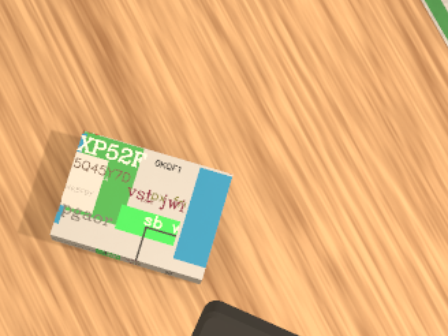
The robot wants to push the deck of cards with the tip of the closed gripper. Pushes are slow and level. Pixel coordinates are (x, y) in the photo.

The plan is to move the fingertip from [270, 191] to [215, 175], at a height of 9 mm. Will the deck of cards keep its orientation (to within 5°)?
No.
